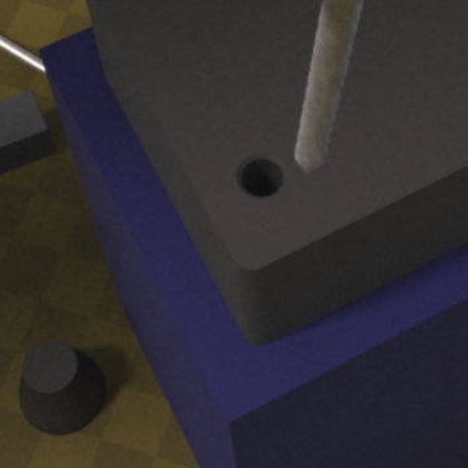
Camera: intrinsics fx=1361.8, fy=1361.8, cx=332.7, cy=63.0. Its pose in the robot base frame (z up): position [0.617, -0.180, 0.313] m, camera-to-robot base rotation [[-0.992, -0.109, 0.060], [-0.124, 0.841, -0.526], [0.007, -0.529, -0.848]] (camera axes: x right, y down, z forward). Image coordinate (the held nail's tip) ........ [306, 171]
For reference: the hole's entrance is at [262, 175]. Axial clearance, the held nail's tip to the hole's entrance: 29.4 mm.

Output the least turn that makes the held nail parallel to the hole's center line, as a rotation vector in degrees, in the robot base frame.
[6, 6, 0]
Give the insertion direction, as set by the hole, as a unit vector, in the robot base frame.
[0.00, 0.00, -1.00]
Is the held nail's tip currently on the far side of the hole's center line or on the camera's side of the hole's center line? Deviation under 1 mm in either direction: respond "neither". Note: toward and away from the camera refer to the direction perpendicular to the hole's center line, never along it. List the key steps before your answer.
Tip at [306, 171], hole at [262, 175]
Gap along the axis ≈ 29.4 mm
Pushed straight in, it lands at [308, 275]
Its miss has a component of 102.3 px towards the camera
Scale that way ≈ 6.83 px/mm
Offset = 102.3 / 6.83 = 15.0 mm
So: Camera's side
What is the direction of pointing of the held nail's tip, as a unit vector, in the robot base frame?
[0.10, -0.10, -0.99]
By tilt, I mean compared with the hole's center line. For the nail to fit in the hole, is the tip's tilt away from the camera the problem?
Yes
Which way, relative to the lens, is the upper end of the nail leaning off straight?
Toward the lens
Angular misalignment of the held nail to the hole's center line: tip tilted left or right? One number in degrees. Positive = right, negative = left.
-4
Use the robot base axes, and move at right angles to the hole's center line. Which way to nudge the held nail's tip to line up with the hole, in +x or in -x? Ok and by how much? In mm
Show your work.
Move right ≈ -5.5 mm, along [-0.98, -0.19, 0.00]
Move away from the camera ≈ 15.0 mm, along [0.19, -0.98, 0.00]
x: -5.5 × -0.98 + 15.0 × 0.19 = 8.2 mm
So: 8.2 mm +x
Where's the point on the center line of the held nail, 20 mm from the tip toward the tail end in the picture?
[322, 98]
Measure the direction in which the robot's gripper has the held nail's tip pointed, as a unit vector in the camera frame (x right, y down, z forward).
[-0.09, 0.43, 0.90]
